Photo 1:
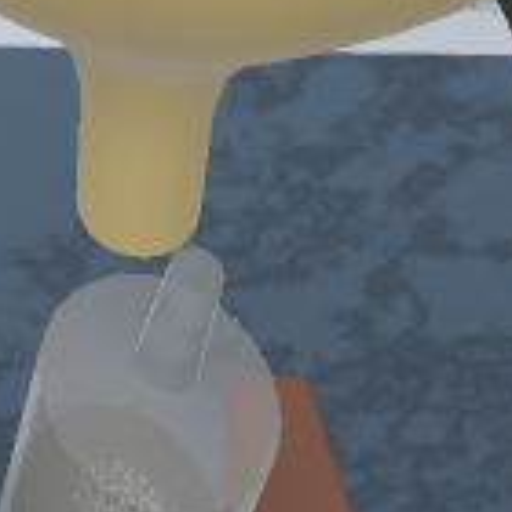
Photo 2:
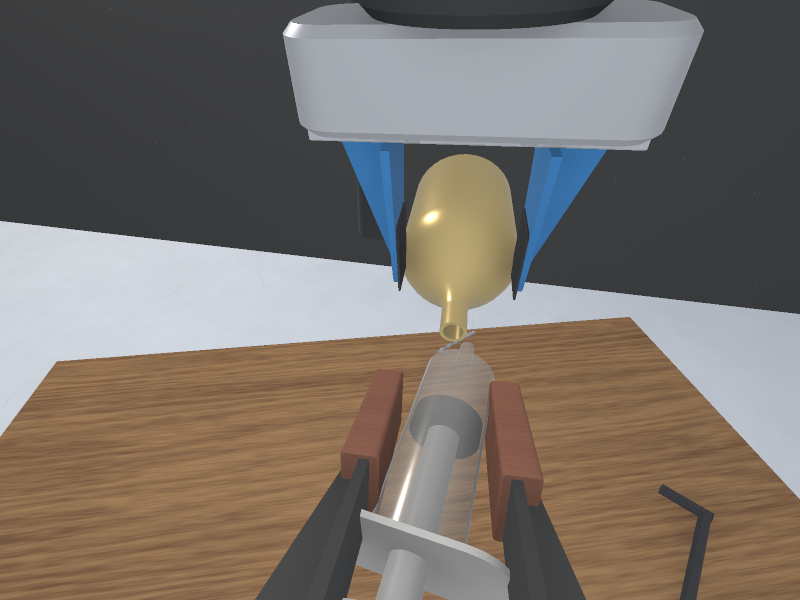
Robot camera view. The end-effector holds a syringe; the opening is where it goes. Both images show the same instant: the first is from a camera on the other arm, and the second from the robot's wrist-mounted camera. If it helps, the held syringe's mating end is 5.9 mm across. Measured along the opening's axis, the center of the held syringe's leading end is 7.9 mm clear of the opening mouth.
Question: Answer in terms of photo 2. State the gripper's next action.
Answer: Swing the syringe's rear end 8.9° to the right and 4.9° away from the viewer, pivoting on its tip. Shift the syringe 5.6 mm to the left. Then guide it straight in.
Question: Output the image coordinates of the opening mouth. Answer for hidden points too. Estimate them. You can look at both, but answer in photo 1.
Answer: (137, 200)
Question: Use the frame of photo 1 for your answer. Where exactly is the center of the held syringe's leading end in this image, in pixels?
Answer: (197, 270)
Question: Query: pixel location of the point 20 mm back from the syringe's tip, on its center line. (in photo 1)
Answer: (147, 420)
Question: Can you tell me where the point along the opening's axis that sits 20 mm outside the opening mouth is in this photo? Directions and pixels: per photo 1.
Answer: (124, 346)
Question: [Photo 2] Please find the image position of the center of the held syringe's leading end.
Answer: (467, 347)
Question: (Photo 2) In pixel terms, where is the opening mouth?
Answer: (453, 332)
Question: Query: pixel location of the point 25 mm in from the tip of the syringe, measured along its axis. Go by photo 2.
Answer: (453, 398)
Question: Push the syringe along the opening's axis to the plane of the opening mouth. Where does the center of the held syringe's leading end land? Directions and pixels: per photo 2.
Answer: (468, 332)
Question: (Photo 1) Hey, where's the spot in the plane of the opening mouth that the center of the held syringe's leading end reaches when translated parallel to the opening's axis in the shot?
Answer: (205, 209)
